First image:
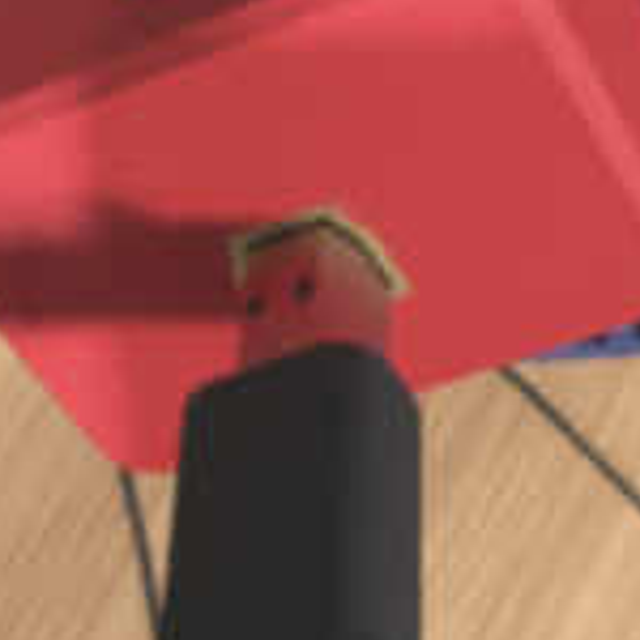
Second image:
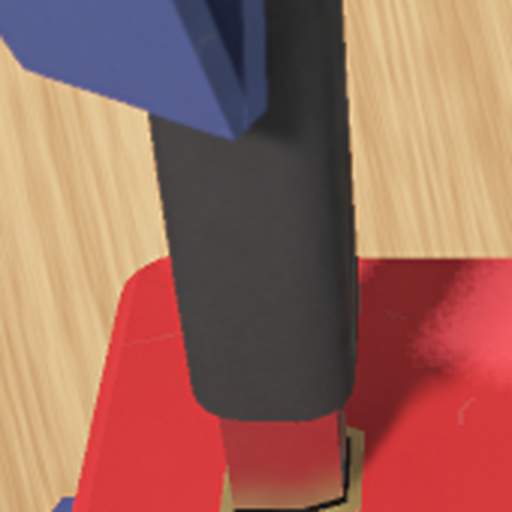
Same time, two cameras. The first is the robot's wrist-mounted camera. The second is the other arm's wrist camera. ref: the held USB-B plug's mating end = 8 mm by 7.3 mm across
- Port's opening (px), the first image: (311, 268)
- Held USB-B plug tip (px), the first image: (310, 272)
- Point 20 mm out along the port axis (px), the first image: (297, 502)
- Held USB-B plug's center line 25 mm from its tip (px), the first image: (293, 574)
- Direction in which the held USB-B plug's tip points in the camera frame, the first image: [0.02, -0.62, 0.78]
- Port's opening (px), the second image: (294, 469)
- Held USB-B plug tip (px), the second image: (292, 466)
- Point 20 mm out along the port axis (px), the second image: (272, 256)
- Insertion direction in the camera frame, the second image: [0.00, 0.84, 0.55]
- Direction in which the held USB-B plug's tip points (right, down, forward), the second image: [0.01, 0.84, 0.55]
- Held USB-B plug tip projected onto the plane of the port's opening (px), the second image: (292, 468)
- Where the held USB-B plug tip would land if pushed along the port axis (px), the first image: (310, 270)
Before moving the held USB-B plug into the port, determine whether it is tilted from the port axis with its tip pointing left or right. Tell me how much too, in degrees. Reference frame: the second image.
0°
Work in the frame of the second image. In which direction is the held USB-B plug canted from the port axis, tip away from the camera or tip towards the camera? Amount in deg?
0°
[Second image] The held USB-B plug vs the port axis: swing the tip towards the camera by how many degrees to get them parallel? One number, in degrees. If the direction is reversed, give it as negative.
0
